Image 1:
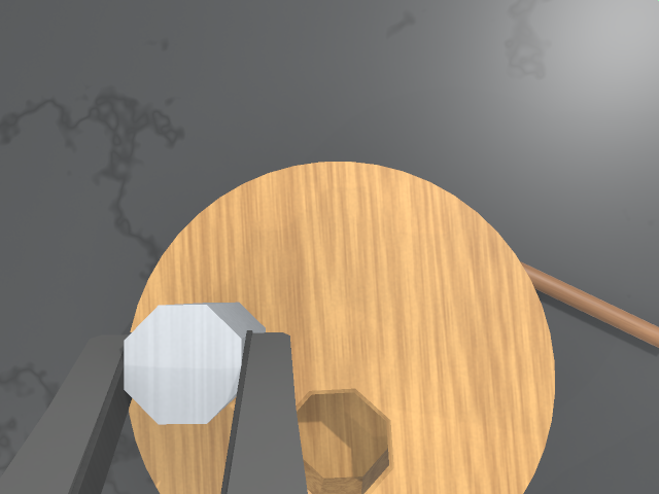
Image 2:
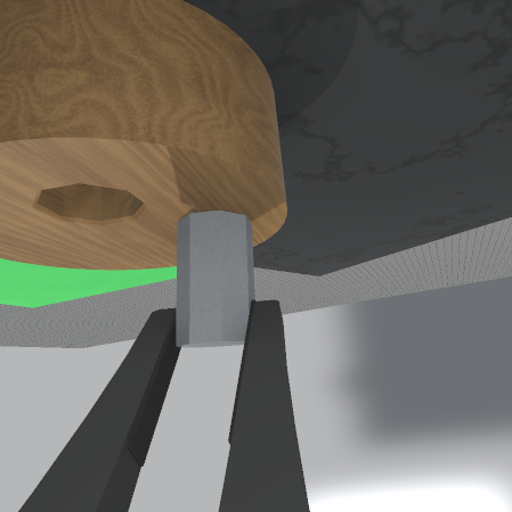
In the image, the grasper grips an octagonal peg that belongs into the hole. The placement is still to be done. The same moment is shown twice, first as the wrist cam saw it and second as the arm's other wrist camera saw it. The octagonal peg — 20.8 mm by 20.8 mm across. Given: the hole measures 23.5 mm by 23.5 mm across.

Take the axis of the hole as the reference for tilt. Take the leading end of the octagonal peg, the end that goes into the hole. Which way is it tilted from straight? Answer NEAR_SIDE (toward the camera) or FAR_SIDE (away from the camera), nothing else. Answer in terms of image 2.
NEAR_SIDE
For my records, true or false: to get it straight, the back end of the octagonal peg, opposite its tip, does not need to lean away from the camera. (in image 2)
True
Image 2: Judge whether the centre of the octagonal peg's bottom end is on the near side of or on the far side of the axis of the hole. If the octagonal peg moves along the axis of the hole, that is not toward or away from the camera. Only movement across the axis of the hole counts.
far side
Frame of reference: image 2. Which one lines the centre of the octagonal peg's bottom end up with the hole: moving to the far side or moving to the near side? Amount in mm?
10 mm to the near side
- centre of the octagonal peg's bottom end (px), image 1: (220, 347)
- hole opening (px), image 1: (335, 446)
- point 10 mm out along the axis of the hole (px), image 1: (332, 458)
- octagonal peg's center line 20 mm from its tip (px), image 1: (202, 355)
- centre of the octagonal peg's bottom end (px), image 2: (215, 223)
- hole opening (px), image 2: (92, 206)
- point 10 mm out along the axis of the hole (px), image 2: (91, 243)
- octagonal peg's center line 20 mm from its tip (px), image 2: (216, 287)
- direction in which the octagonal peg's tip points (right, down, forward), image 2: [-0.07, -0.96, 0.27]
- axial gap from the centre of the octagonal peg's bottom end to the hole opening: 1 mm
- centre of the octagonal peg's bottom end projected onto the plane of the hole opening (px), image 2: (215, 221)
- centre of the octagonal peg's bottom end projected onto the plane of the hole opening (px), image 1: (221, 347)
